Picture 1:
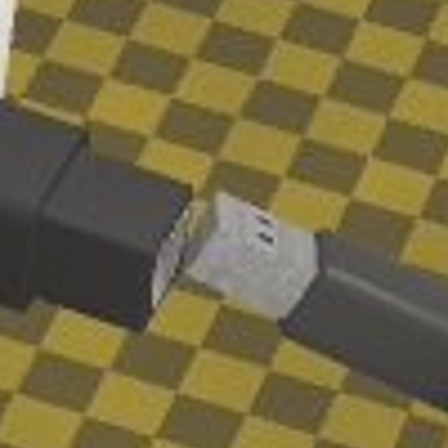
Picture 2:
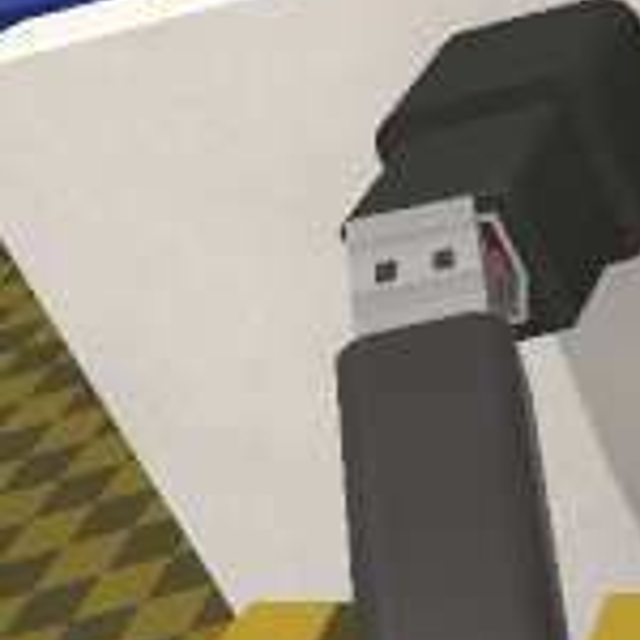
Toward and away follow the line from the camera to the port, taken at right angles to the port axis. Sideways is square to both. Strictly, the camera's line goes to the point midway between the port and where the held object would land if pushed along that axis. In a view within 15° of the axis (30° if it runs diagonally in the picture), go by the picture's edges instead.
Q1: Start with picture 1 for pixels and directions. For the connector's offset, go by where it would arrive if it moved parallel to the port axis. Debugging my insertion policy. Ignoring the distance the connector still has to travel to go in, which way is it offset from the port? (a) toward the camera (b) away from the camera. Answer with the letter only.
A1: a
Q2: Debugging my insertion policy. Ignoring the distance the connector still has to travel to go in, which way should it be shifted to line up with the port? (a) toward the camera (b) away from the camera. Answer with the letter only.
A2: b
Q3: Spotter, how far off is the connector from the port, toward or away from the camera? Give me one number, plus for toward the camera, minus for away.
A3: +2.8 mm
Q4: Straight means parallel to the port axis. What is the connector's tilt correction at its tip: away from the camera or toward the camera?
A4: The tip needs 25° away from the camera.
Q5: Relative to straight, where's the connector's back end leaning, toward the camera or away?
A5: It's leaning away from the camera.
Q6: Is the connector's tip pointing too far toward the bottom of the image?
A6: No
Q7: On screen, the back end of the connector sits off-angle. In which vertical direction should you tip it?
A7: Up
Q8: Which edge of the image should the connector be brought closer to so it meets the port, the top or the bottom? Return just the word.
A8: bottom
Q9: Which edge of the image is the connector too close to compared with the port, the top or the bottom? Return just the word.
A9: top
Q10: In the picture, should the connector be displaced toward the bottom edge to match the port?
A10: Yes
